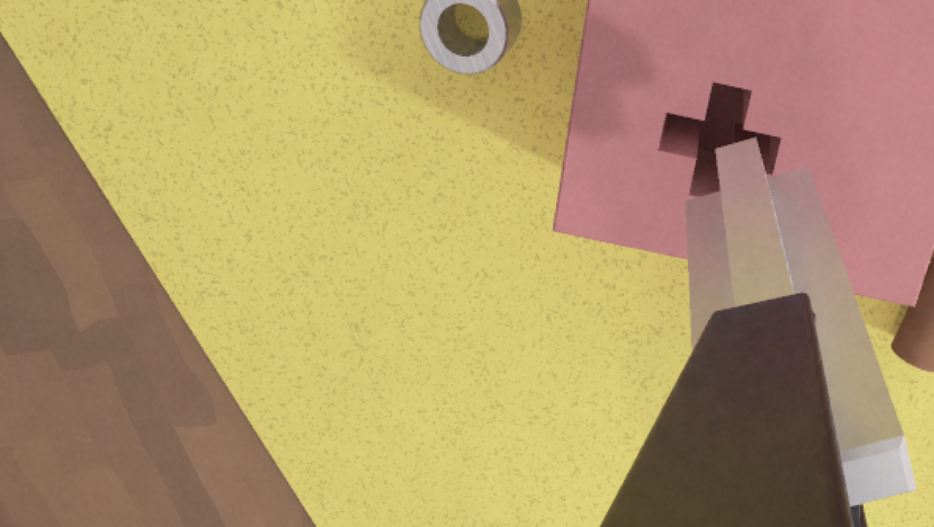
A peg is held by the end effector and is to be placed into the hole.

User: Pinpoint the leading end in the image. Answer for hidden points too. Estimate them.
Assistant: (751, 200)
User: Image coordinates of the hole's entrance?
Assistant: (719, 144)
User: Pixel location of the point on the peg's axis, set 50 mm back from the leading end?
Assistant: (768, 287)
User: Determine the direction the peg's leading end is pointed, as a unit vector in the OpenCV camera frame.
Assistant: [-0.04, -0.49, 0.87]
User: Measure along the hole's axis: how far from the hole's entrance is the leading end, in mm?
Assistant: 29.6 mm
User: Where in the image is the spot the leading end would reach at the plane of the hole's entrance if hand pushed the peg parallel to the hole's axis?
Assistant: (751, 163)
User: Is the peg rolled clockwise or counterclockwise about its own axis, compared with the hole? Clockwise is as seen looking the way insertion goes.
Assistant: Counterclockwise
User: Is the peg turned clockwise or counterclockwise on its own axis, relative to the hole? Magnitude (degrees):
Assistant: Counterclockwise, 28°
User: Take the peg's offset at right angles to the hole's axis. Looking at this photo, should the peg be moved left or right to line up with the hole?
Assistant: It should be moved left.
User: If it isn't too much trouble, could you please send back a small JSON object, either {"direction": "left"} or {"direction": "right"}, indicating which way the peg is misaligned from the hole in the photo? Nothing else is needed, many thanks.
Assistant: {"direction": "right"}
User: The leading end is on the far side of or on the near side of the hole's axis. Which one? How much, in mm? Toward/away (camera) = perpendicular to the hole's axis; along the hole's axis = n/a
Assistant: Far side, 5.1 mm
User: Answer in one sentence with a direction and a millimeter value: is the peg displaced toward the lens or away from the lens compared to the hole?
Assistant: It is displaced 5.1 mm away from the lens.
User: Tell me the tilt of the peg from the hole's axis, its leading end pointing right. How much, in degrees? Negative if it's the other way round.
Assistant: -4
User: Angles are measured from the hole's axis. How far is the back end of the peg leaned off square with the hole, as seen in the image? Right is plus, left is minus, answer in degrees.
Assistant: 4°
